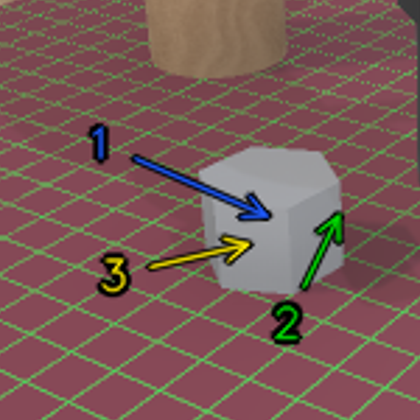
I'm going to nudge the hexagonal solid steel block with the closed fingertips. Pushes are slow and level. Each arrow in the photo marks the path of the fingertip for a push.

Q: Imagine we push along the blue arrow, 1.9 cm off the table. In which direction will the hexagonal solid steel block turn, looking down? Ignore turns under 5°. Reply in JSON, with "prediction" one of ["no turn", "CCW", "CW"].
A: {"prediction": "CCW"}
